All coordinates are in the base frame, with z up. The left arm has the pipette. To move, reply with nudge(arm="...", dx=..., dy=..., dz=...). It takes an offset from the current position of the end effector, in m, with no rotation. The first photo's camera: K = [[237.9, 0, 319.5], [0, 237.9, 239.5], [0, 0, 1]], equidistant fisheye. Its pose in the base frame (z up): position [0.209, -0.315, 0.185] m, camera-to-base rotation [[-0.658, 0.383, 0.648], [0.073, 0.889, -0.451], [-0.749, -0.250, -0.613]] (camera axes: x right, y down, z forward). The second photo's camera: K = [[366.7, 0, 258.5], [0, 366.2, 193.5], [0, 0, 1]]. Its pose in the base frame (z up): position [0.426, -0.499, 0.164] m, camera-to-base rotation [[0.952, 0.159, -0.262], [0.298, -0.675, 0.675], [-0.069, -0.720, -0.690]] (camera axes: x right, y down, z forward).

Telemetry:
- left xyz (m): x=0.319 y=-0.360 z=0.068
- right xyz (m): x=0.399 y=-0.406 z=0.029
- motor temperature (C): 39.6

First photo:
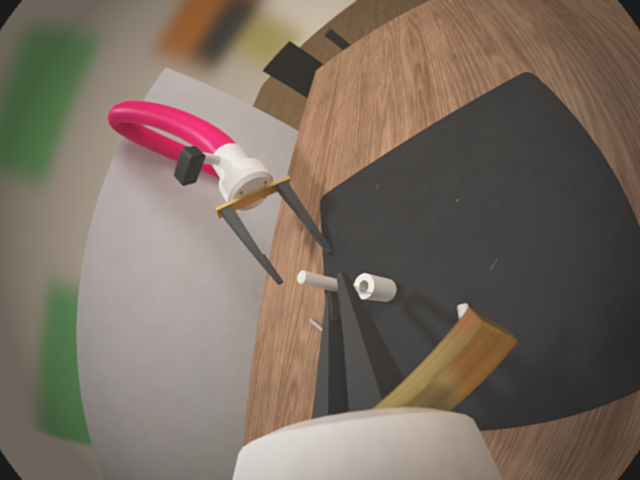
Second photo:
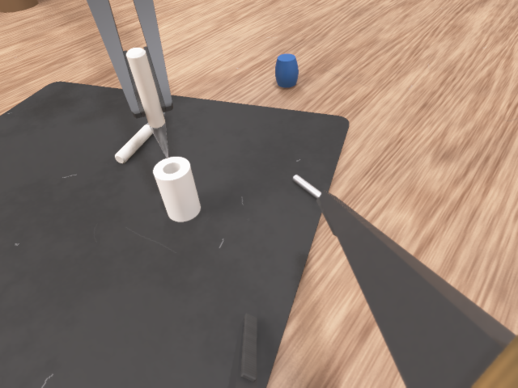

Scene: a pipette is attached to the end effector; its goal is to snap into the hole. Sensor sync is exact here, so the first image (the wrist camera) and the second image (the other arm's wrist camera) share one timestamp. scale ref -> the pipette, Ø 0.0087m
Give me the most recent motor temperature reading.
39.6 C
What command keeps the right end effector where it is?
nudge(arm="right", dx=0.000, dy=0.000, dz=0.000)
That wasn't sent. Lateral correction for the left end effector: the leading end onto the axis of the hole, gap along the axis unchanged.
nudge(arm="left", dx=0.006, dy=-0.008, dz=0.000)
